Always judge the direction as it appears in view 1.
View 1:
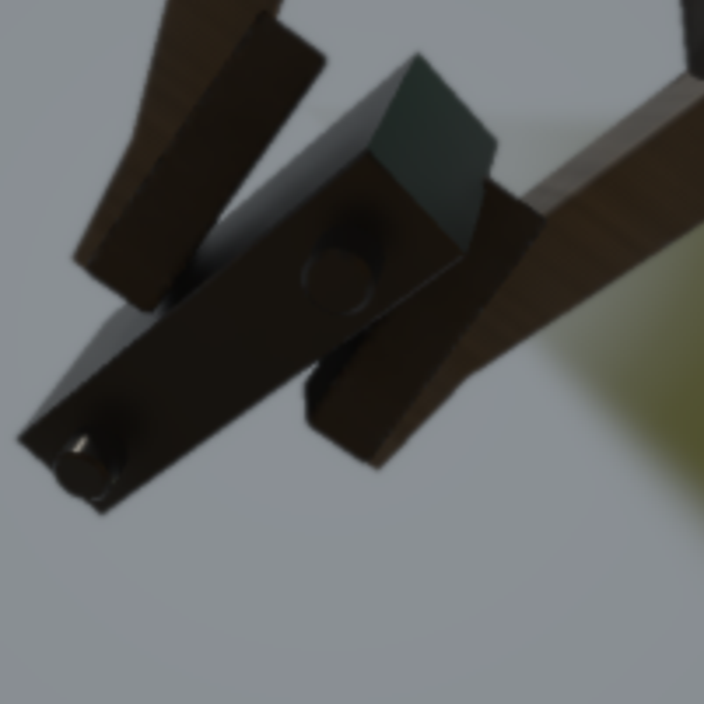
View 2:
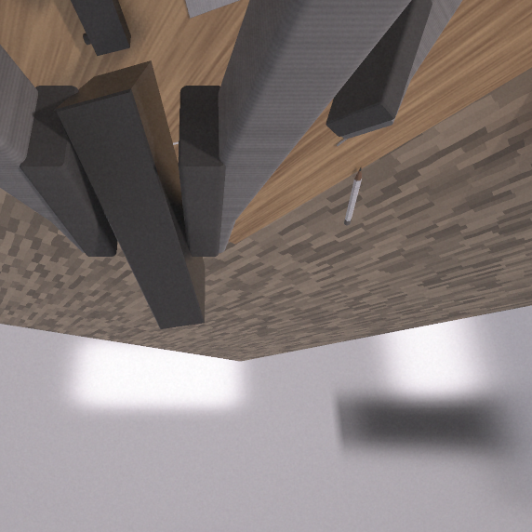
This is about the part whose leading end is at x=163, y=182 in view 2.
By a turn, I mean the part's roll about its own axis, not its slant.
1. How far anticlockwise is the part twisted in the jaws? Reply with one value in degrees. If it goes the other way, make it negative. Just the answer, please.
-11.9

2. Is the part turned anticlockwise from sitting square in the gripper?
no
